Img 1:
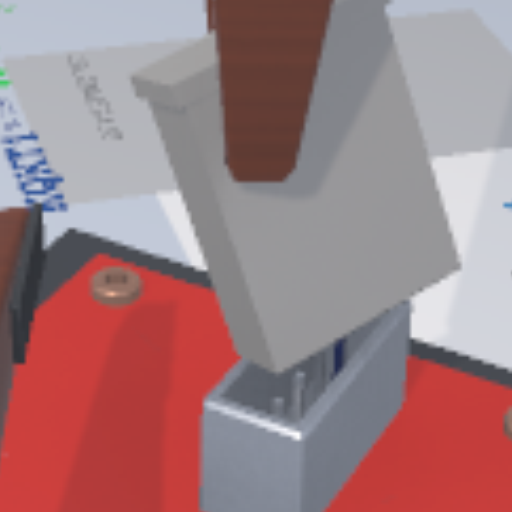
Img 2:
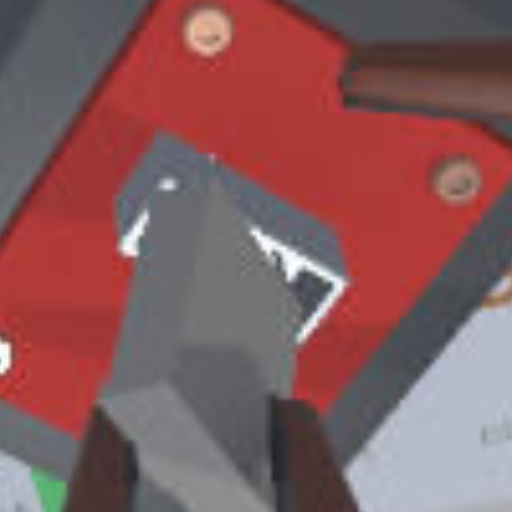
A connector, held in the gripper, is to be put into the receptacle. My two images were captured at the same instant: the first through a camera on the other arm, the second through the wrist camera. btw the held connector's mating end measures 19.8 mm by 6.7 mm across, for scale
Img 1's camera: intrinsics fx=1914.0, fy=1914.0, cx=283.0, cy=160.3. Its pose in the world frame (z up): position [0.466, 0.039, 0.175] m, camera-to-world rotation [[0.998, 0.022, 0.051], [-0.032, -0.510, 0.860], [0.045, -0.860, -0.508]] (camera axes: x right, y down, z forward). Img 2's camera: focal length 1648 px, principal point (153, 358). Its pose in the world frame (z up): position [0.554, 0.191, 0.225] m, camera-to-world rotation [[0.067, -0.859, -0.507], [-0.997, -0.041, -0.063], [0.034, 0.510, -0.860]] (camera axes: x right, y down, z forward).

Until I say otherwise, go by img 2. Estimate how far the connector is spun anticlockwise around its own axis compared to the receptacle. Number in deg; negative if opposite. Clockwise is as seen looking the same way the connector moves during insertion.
-29
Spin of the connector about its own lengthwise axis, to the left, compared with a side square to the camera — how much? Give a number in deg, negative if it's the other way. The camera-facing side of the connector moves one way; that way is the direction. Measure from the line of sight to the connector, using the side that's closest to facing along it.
35
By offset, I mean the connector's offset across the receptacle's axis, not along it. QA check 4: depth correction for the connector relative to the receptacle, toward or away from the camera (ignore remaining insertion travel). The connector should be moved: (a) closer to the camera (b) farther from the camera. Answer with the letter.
b
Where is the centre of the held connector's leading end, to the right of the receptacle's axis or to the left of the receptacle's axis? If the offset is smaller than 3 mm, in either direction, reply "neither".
neither
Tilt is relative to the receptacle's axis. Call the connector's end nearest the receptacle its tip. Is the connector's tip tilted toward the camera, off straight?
Yes.
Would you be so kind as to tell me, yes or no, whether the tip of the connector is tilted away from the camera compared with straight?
No
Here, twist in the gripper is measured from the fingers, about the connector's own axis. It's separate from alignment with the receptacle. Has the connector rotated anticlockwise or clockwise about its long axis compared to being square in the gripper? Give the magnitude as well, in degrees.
29 degrees anticlockwise
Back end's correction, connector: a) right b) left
a
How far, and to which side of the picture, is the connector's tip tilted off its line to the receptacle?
14° to the right
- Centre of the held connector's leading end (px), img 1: (351, 313)
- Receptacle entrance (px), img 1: (311, 347)
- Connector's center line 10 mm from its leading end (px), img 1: (318, 210)
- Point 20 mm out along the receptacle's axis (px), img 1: (324, 146)
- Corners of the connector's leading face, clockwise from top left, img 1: (238, 357), (417, 254), (462, 269), (278, 377)
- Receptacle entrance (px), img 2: (234, 266)
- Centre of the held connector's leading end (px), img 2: (229, 250)
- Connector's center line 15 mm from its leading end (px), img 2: (209, 364)
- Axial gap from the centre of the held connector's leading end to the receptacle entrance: 2.9 mm
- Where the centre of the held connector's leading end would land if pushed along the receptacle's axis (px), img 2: (227, 236)
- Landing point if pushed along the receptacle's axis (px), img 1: (349, 340)
